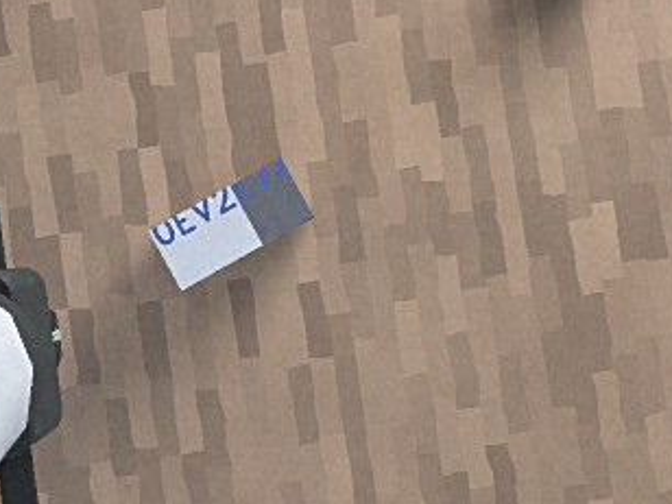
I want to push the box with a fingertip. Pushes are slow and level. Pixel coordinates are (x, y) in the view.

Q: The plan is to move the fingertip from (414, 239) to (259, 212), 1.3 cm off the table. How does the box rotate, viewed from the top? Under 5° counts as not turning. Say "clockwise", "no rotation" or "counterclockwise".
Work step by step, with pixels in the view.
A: In the view, it goes mostly left.
The center of mass is at (234, 224).
The push's line passes above the center of mass.
Pushing left, above the center of mass, turns it counterclockwise.
Answer: counterclockwise
